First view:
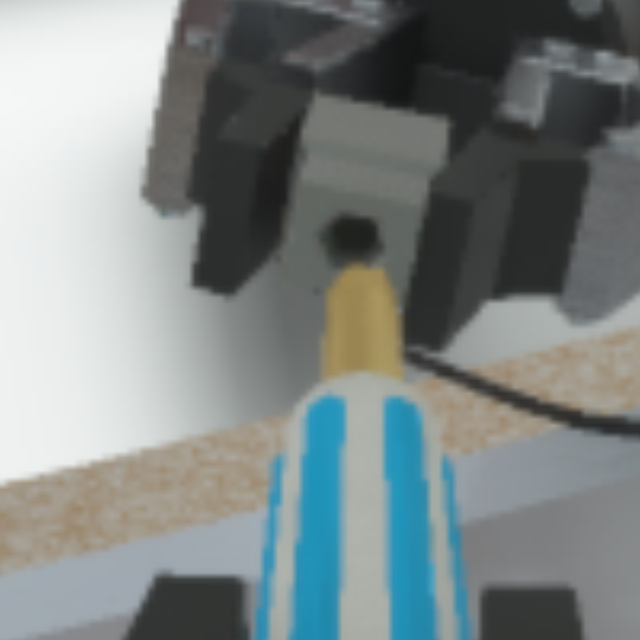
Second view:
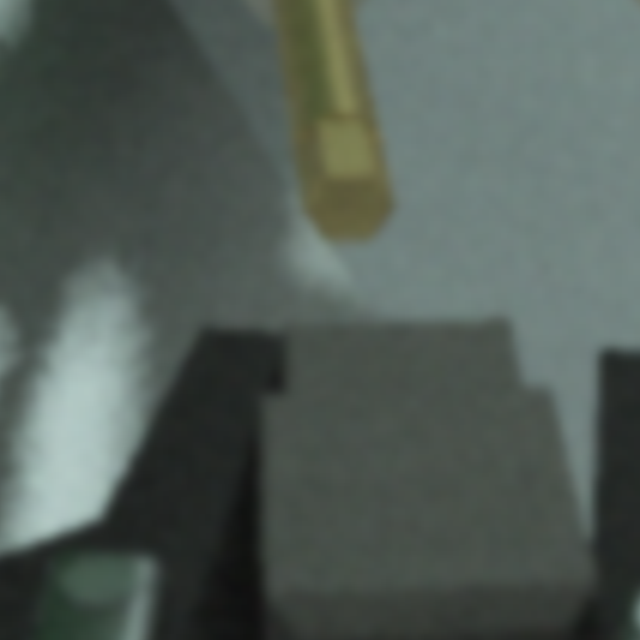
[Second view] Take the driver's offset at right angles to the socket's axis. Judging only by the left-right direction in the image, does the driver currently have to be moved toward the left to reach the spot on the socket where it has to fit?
No
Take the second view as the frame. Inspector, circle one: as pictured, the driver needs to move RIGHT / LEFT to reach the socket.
Right
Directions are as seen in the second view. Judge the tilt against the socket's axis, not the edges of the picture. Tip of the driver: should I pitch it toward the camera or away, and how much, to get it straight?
Toward, 5°
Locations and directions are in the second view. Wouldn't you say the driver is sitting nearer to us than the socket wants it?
Yes
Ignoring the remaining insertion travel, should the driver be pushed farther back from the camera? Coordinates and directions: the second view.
Yes.
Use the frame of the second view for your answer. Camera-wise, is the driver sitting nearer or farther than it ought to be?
nearer
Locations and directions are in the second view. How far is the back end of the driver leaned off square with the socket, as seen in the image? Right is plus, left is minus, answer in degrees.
-3°
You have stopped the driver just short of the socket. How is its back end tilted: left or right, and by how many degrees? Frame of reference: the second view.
Left, 3°
